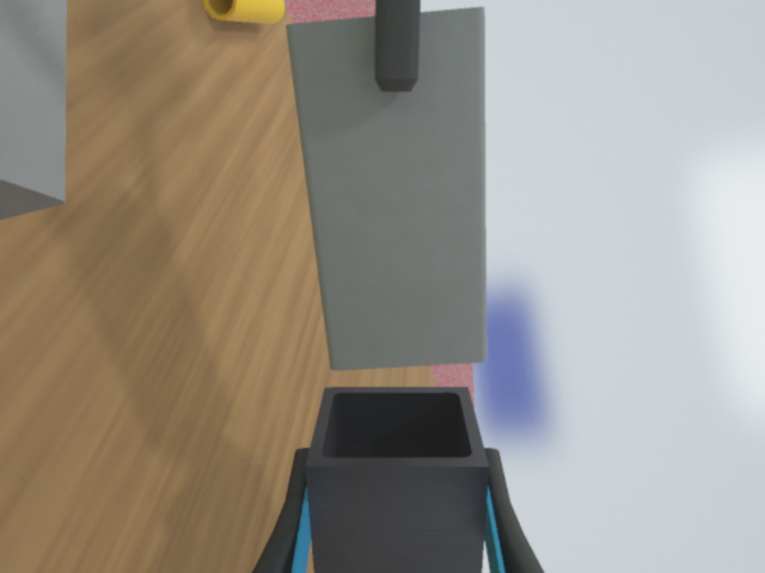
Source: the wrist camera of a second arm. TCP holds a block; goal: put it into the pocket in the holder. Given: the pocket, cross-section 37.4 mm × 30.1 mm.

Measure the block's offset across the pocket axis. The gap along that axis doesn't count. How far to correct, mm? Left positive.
2.8 mm
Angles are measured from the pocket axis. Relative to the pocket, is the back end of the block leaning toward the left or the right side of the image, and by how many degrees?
Toward the left side, 3 degrees
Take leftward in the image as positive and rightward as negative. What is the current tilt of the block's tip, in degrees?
-3°
